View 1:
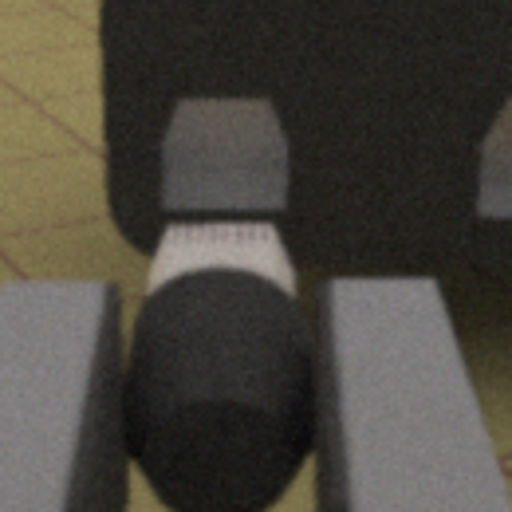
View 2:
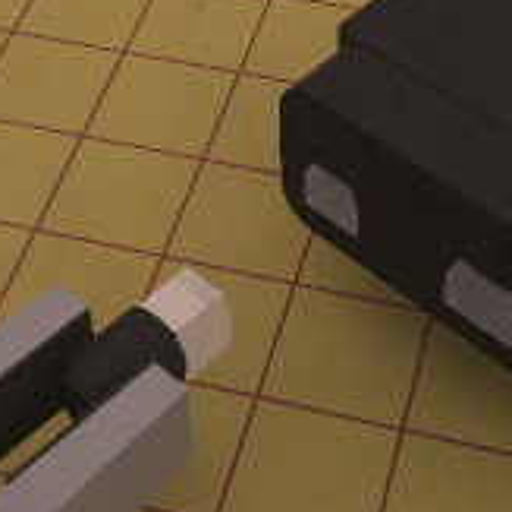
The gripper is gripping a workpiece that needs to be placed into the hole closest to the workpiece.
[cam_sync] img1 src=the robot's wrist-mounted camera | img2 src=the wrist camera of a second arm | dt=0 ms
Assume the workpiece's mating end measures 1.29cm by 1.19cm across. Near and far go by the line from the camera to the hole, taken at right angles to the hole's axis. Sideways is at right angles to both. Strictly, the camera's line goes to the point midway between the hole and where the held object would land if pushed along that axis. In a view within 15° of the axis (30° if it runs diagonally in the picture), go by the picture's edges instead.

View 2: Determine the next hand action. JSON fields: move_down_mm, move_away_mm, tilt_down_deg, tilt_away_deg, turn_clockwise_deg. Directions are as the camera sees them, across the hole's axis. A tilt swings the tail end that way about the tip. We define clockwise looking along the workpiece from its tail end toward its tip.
{"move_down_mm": -0.2, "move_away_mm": 0.1, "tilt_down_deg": -1, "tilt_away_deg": 0, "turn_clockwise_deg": 1}
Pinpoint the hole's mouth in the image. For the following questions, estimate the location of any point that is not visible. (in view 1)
(224, 155)
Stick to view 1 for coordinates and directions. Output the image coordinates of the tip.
(221, 285)
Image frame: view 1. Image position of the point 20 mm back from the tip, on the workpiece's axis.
(219, 391)
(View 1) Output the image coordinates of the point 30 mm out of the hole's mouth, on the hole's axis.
(219, 267)
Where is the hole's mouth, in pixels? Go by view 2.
(330, 197)
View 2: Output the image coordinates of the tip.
(206, 301)
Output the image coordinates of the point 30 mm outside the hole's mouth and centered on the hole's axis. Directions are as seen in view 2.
(219, 288)
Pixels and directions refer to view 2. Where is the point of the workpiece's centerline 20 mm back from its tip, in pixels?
(125, 369)
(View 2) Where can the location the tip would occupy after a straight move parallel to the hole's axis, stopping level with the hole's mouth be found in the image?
(331, 198)
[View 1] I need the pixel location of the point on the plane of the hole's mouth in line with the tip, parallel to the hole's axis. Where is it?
(226, 155)
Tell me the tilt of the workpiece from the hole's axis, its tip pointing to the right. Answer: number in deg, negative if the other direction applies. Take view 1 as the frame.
-1
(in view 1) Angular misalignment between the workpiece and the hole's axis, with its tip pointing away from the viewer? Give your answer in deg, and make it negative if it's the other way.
0
